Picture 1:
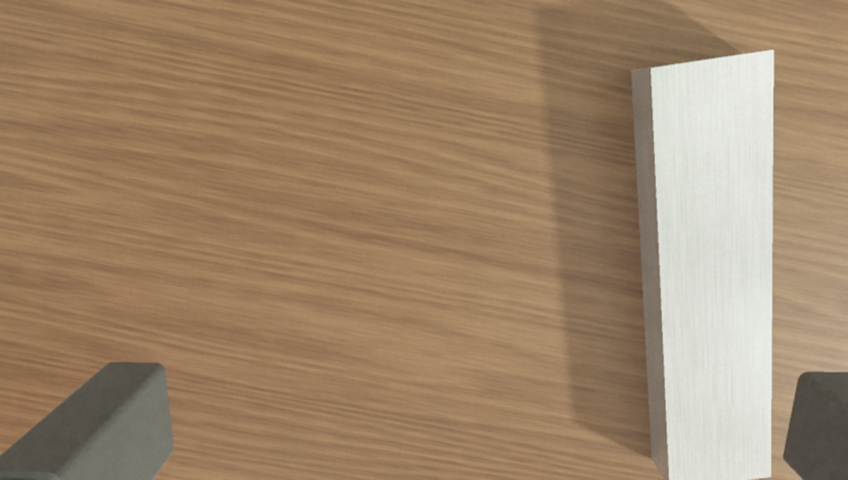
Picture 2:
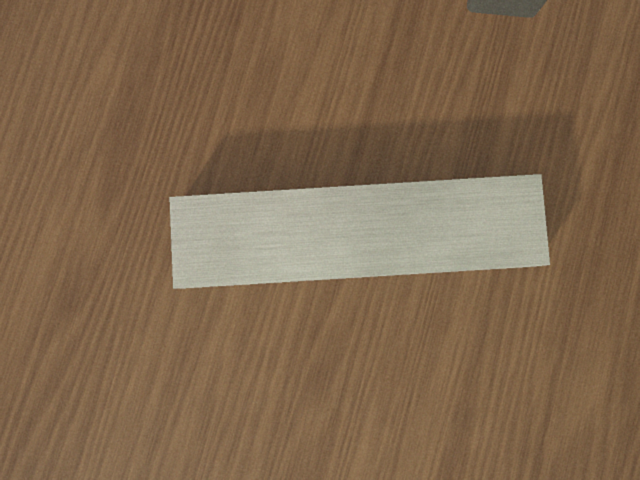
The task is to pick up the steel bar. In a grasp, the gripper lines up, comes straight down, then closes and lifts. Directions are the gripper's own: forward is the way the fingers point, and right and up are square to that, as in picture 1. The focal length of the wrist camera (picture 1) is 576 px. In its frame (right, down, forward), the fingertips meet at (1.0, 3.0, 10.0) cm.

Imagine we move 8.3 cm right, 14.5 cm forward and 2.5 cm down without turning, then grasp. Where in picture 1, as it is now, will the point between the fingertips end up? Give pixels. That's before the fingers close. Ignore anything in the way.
(640, 284)

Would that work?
Yes

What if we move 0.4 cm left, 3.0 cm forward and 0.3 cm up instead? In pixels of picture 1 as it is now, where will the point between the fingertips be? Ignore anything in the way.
(448, 329)

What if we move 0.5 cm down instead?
(478, 438)
